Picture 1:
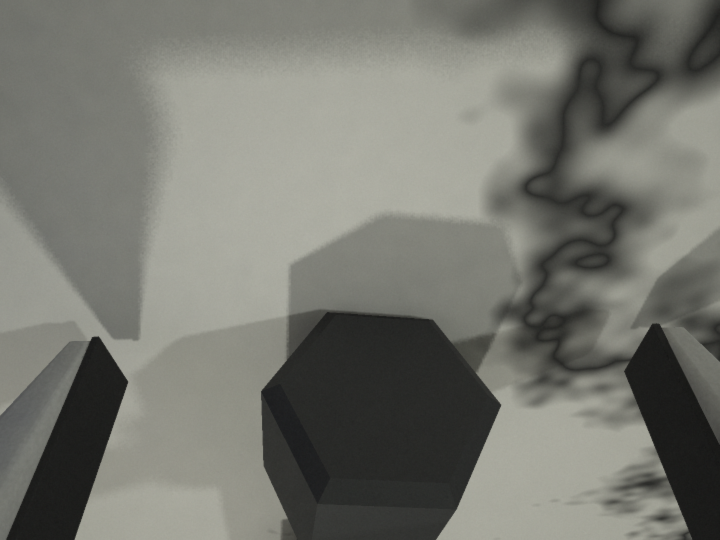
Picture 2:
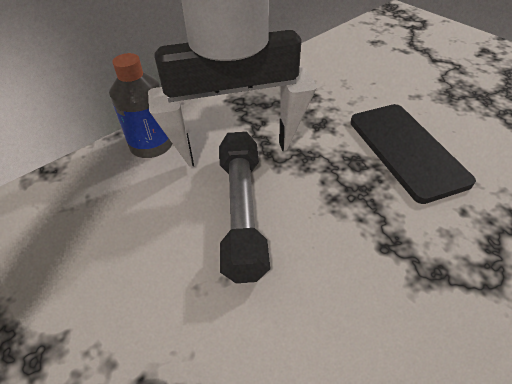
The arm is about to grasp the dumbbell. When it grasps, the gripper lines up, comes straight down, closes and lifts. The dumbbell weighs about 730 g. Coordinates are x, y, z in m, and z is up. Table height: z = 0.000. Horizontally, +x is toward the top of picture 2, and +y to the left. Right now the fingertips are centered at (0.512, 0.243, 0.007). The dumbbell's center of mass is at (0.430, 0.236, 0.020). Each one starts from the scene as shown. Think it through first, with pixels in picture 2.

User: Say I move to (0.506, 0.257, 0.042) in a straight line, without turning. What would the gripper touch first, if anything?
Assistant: Path of the gripper's tip: (237, 154) to (223, 135)
Height above the table: 0.007 m to 0.042 m
Nothing is in the way.
Answer: Nothing

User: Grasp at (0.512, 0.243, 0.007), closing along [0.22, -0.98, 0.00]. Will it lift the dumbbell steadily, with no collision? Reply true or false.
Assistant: Open fingertips: (193, 161) and (280, 147)
Their height above the table: 0.007 m
Way in: clear.
The fingers overlap it by 0.032 m from their tips.
Width at the pads: 0.046 m
Once gripped, the pads press on it about 5° from head-on.
Weight: about 730 g
Center of mass: (241, 198), 0.084 m horizontally from the middle of where it's gripped
That's more twist than the pads can resist.
Answer: false

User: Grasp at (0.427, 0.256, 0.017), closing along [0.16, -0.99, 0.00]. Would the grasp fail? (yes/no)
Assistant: Open fingertips: (170, 210) and (272, 196)
Their height above the table: 0.017 m
Way in: clear.
The fingers overlap it by 0.015 m from their tips.
Width at the pads: 0.023 m
Once gripped, the pads press on it head-on.
Weight: about 730 g
Center of mass: (241, 198), 0.000 m horizontally from the middle of where it's gripped
The pads can hold that.
Answer: no

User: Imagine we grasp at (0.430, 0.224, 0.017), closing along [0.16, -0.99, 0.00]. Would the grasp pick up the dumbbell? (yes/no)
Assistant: Open fingertips: (201, 206) and (302, 193)
Their height above the table: 0.017 m
Way in: clear.
The fingers overlap it by 0.014 m from their tips.
Width at the pads: 0.024 m
Once gripped, the pads press on it head-on.
Weight: about 730 g
Center of mass: (241, 198), 0.002 m horizontally from the middle of where it's gripped
The pads can hold that.
Answer: yes

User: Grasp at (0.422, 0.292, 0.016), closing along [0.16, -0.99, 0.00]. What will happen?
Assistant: Open fingertips: (134, 214) and (238, 200)
Their height above the table: 0.016 m
Way in: a finger hits the dumbbell at (240, 186).
Answer: A finger hits the dumbbell on the way in.

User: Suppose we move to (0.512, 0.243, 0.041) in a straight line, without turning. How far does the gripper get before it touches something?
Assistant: Path of the gripper's tip: (237, 154) to (236, 133)
Height above the table: 0.007 m to 0.041 m
Nothing is in the way.
Answer: All the way

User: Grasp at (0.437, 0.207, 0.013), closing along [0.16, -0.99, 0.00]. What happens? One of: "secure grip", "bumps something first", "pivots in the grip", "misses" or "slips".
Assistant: Open fingertips: (218, 204) and (317, 190)
Their height above the table: 0.013 m
Way in: clear.
The fingers overlap it by 0.018 m from their tips.
Width at the pads: 0.023 m
Once gripped, the pads press on it head-on.
Weight: about 730 g
Center of mass: (241, 198), 0.002 m horizontally from the middle of where it's gripped
The pads can hold that.
Answer: secure grip

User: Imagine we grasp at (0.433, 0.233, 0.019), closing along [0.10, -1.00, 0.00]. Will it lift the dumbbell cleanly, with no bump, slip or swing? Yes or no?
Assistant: Open fingertips: (192, 201) and (294, 192)
Their height above the table: 0.019 m
Way in: clear.
The fingers overlap it by 0.012 m from their tips.
Width at the pads: 0.023 m
Once gripped, the pads press on it head-on.
Weight: about 730 g
Center of mass: (241, 198), 0.003 m horizontally from the middle of where it's gripped
The pads can hold that.
Answer: Yes
